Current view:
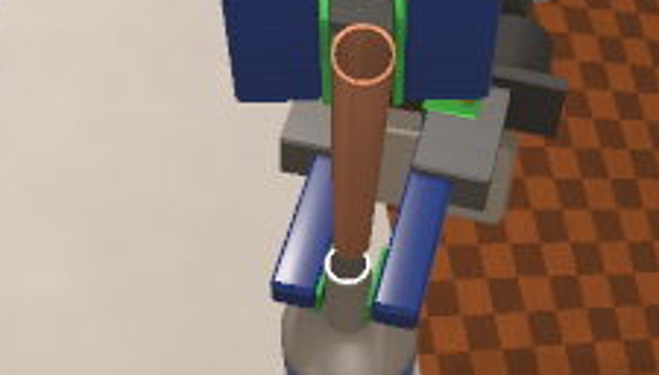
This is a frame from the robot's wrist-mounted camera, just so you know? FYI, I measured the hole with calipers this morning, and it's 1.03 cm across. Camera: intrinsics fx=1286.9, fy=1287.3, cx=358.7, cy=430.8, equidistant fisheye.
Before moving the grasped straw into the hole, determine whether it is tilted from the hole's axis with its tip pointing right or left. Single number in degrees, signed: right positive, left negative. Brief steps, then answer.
Tip at (351, 240)
50 mm back along its center line: (354, 194)
If it were straight, that would be at (349, 127)
The difference has a component of 3.5 px right
At about 4.68 px/mm, that's 3.5 / 4.68 = 0.7 mm
Its tail end leans asin(0.7 / 50) = 1° that way, so its tip points left
So: -1
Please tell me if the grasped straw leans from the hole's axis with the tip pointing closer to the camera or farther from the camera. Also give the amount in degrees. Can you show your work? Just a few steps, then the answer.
If it were straight, the grasped straw would be seen about 29° from end-on
It's seen about 12° from end-on
Its tail end leans 29 - 12 = 17° closer to the camera, so its tip points farther from the camera
So: farther, 17°
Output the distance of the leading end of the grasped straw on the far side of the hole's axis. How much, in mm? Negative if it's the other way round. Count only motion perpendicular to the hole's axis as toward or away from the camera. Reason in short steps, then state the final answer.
Tip at (351, 240), hole at (347, 263)
Gap along the axis ≈ 27.8 mm
Pushed straight in, it lands at (352, 291)
Its miss has a component of 27.7 px closer to the camera
Scale that way ≈ 3.26 px/mm
Offset = 27.7 / 3.26 = 8.5 mm
So: -8.5
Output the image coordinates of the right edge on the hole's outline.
(366, 263)
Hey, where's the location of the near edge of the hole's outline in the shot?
(348, 280)
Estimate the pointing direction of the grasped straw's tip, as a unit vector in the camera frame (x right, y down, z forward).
[-0.02, 0.05, 1.00]
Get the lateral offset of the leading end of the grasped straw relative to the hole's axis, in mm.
8.6 mm
